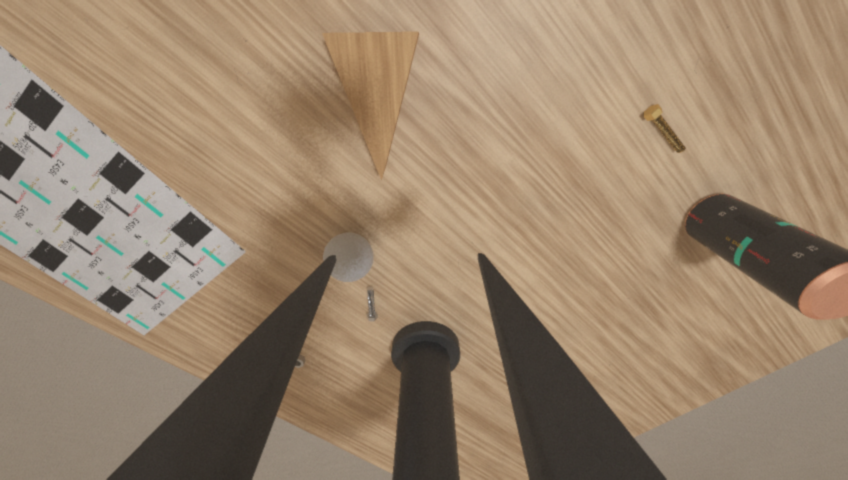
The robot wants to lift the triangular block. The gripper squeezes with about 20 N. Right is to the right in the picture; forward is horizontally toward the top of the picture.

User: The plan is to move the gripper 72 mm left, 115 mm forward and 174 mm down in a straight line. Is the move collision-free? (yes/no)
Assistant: yes
